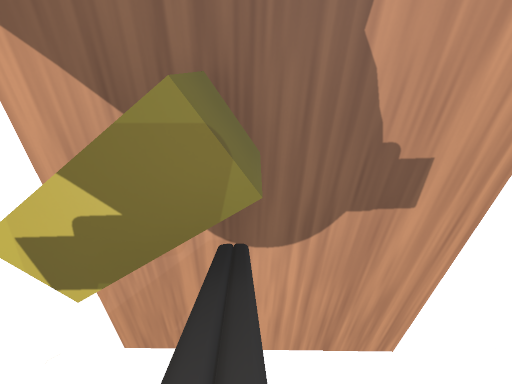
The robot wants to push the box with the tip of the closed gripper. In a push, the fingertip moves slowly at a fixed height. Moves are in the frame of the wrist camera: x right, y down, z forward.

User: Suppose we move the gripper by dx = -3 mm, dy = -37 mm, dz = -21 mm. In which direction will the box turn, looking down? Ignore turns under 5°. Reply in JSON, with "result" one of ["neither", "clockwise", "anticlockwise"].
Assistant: {"result": "anticlockwise"}
